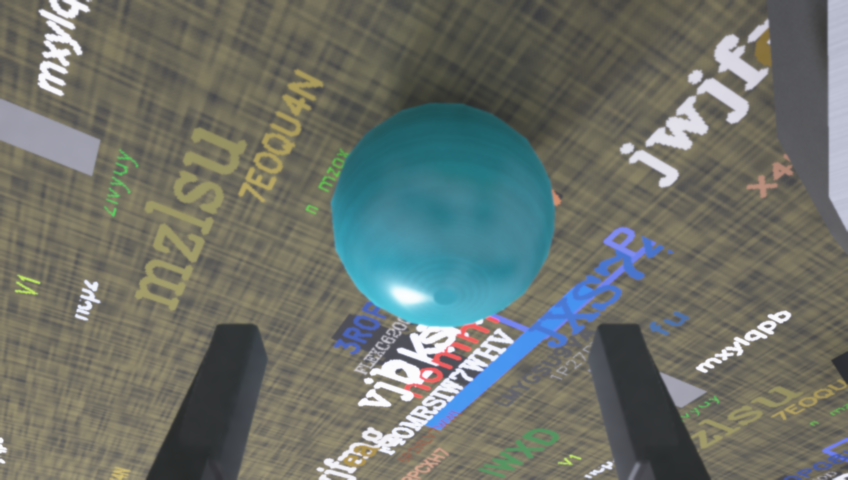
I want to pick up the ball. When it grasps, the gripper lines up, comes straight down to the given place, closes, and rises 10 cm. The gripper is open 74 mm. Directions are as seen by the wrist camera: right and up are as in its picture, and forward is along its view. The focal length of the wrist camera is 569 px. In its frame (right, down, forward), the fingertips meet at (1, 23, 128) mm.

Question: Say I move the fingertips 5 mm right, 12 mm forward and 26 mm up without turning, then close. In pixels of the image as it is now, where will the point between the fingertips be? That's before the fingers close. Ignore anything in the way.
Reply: (447, 227)

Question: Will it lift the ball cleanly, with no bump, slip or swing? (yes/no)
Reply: yes

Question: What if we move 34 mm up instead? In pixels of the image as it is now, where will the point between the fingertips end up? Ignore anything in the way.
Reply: (427, 192)

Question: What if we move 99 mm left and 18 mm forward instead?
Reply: (42, 327)

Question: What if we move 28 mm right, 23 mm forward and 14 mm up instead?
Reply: (533, 274)

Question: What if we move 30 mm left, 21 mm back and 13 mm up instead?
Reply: (268, 293)
